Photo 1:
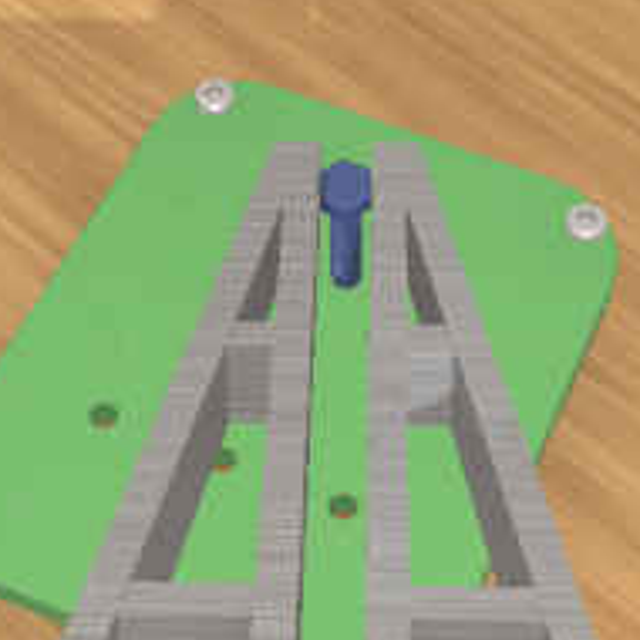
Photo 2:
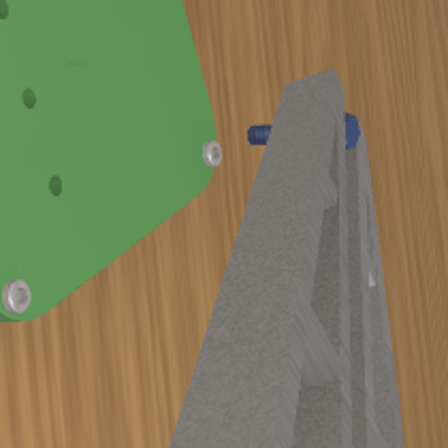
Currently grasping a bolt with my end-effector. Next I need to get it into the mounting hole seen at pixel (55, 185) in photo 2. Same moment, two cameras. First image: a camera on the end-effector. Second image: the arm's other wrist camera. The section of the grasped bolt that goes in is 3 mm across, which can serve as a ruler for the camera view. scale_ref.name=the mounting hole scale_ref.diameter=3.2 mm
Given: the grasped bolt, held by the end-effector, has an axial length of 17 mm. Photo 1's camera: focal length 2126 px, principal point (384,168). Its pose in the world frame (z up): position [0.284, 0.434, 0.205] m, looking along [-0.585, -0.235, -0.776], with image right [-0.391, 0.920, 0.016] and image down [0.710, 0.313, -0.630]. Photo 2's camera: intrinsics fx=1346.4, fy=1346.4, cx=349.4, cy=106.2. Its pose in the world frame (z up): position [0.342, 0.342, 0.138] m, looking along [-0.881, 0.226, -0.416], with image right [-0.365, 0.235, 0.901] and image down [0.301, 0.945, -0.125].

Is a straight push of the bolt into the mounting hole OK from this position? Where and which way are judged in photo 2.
No. Swing the bolt's rear end 4° up in the image and 6° farther from the camera, pivoting on its tip. Move the bolt 4 mm down in the image and 5 mm closer to the camera. Then slide it straight in.
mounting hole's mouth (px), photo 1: (343,506)
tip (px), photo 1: (346,276)
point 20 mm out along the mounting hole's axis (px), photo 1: (343,402)
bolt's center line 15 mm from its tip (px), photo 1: (345,193)
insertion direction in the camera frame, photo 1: [-0.02, 0.63, 0.78]
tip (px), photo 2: (252,135)
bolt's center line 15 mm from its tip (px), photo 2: (340,131)
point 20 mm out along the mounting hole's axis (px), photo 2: (166,172)
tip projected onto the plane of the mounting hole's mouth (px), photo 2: (72,159)
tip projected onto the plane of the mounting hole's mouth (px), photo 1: (345,455)
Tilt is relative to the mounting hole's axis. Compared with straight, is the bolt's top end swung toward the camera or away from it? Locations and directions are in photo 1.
The top end is swung toward the camera.
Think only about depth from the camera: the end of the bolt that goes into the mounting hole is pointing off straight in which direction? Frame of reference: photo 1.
Away from the camera
